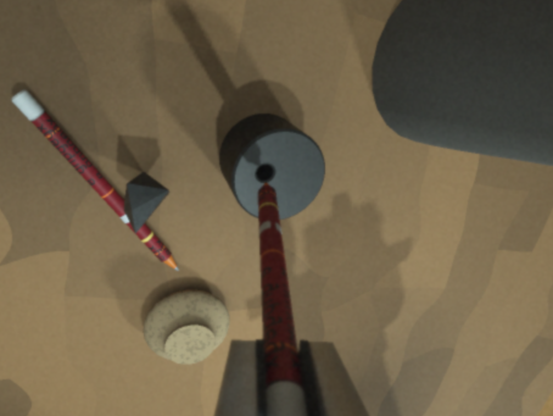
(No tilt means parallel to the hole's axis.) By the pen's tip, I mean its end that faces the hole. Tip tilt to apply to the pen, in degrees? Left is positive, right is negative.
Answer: +15°
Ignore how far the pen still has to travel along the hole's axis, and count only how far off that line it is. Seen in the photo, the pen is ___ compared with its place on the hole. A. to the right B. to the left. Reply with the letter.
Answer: B
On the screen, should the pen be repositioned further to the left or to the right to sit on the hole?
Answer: It should be repositioned further to the right.
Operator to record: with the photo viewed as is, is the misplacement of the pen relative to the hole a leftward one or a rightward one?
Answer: Leftward
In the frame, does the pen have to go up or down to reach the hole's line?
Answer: It has to go up in the frame.
